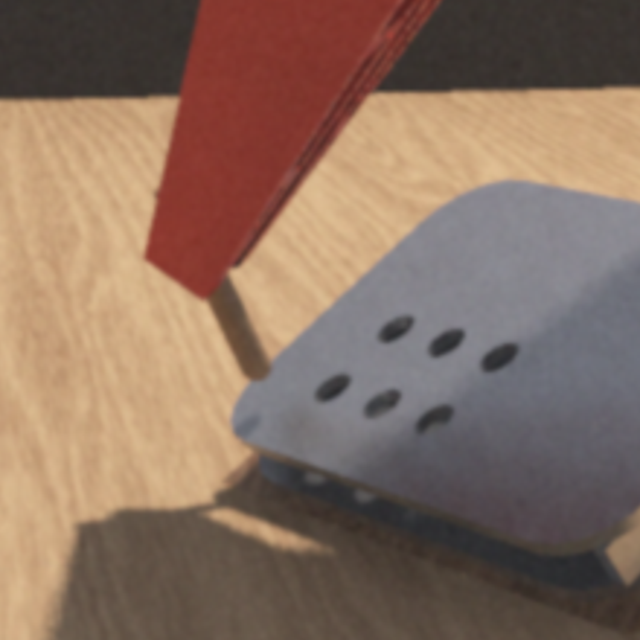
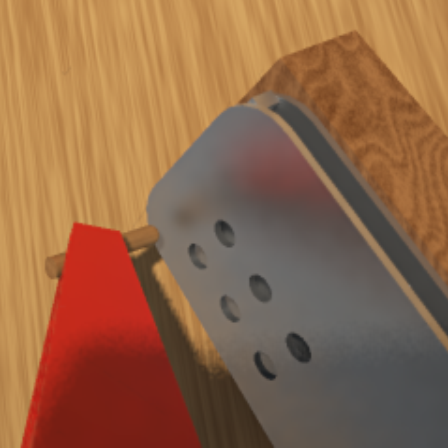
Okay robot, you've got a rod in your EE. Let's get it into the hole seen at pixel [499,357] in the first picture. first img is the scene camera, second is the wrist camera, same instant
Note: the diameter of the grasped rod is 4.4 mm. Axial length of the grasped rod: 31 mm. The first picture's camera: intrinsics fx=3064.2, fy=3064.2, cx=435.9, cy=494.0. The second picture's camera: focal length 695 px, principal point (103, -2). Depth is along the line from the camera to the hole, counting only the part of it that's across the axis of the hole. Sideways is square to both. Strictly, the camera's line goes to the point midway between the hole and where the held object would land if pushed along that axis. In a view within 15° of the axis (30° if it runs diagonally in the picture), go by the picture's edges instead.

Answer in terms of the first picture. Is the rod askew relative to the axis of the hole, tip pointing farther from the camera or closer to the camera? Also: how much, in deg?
Closer, 7.8°

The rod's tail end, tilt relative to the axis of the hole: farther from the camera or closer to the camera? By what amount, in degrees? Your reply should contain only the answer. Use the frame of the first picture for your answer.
Farther, 7.8°

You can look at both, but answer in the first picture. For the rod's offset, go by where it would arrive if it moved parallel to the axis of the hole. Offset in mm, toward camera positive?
-26.0 mm

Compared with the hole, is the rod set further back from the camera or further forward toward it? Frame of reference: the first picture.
Further back

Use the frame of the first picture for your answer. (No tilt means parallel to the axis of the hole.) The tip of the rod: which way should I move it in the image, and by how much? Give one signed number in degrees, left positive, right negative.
-7.2°

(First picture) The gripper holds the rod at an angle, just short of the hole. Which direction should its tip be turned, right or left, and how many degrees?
Right, 7.2 degrees

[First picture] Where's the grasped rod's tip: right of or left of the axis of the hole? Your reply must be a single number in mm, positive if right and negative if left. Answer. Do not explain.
-28.3
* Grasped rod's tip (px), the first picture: (262, 379)
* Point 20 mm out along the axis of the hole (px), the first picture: (426, 241)
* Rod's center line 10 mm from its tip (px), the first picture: (232, 317)
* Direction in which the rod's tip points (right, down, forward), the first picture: [0.40, 0.84, 0.37]
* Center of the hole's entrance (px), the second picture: (298, 347)
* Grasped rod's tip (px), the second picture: (156, 232)
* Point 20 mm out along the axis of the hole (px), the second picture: (229, 400)
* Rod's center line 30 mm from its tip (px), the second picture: (53, 267)
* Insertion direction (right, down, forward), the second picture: [0.79, -0.18, 0.59]
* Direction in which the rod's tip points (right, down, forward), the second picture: [0.75, -0.01, 0.66]
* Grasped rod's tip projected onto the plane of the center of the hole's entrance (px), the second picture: (167, 227)
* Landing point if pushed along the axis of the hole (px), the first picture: (275, 397)
